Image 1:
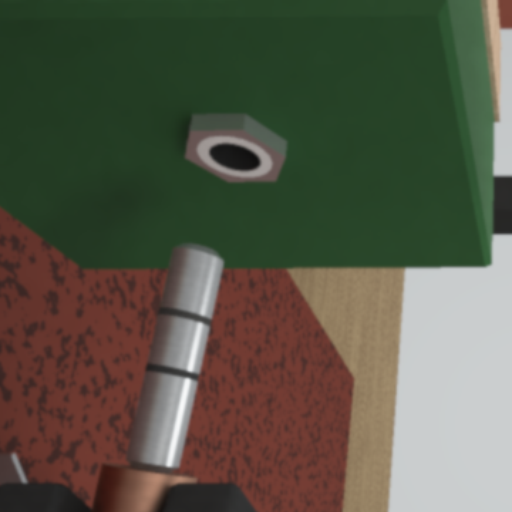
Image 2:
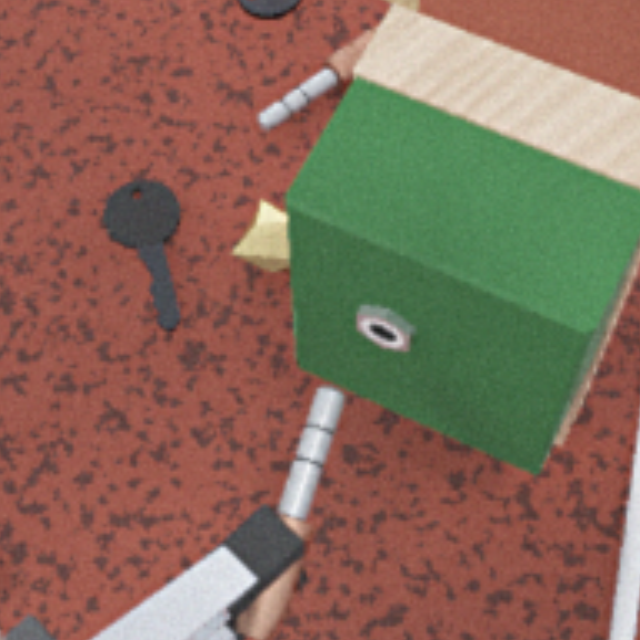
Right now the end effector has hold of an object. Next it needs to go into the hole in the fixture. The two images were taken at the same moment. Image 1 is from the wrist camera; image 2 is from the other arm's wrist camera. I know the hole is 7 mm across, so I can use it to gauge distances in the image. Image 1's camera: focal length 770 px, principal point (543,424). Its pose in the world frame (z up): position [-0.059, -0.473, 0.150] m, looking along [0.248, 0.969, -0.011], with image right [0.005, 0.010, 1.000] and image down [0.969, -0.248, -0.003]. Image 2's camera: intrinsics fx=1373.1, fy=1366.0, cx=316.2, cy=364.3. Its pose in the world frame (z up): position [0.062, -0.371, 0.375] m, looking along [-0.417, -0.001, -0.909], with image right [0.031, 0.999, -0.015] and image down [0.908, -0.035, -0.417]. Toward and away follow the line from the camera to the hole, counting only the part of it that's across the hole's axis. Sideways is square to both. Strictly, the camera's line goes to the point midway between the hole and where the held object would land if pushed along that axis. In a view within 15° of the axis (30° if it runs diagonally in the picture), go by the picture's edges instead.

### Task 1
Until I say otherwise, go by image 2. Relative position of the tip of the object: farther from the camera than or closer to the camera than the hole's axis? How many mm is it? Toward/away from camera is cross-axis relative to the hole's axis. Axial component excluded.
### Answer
2.2 mm farther
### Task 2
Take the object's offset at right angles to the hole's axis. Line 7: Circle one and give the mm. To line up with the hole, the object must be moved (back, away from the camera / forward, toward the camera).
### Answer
Forward, toward the camera, 2.2 mm
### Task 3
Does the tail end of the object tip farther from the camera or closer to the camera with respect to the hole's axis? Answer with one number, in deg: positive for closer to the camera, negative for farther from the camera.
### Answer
-8.3
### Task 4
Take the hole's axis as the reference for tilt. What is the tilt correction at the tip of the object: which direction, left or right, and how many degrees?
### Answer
Right, 10.4°
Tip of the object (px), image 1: (200,249)
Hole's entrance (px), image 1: (235,157)
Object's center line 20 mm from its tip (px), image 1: (167,395)
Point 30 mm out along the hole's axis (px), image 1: (213,354)
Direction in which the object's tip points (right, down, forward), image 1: [0.17, -0.98, 0.09]
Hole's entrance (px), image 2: (382,332)
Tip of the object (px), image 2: (332,389)
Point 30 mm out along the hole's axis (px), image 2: (320,446)
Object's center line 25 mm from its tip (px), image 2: (297,498)
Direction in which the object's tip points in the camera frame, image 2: [0.30, -0.92, 0.23]
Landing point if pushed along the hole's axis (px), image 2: (366,328)
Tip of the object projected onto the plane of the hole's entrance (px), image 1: (213,140)
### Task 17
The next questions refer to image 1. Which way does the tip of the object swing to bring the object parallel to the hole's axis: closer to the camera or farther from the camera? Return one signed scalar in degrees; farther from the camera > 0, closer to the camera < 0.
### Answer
12.2
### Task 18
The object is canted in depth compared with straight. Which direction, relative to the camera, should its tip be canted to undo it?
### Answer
Away from the camera
